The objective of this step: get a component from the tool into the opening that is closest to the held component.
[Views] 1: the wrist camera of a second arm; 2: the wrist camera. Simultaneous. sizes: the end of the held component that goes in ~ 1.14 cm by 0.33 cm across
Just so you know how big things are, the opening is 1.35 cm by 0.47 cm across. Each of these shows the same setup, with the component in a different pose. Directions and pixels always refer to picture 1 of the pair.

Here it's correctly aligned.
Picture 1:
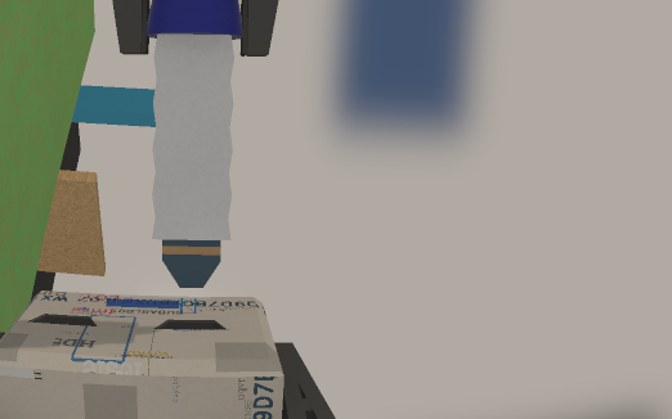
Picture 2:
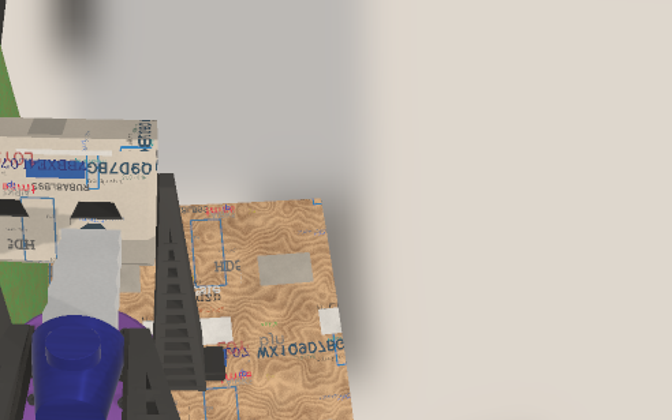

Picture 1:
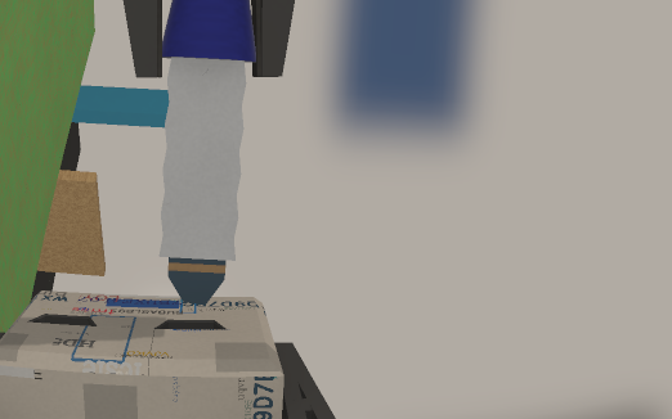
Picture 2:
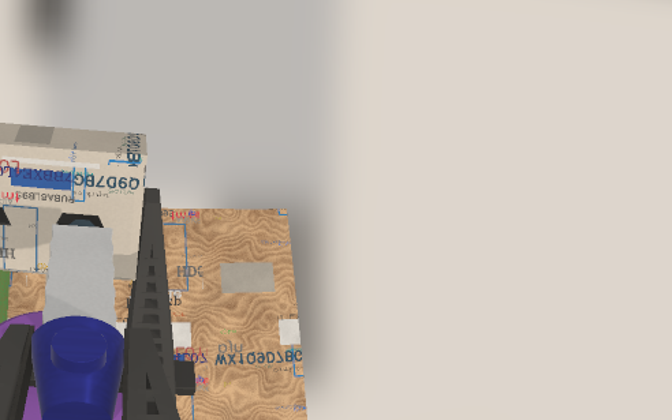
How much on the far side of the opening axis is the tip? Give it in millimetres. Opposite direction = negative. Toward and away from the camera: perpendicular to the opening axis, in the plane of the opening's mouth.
+2.7
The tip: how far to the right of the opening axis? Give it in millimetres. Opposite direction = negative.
+0.8
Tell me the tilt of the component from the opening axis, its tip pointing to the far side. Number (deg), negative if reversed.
+1
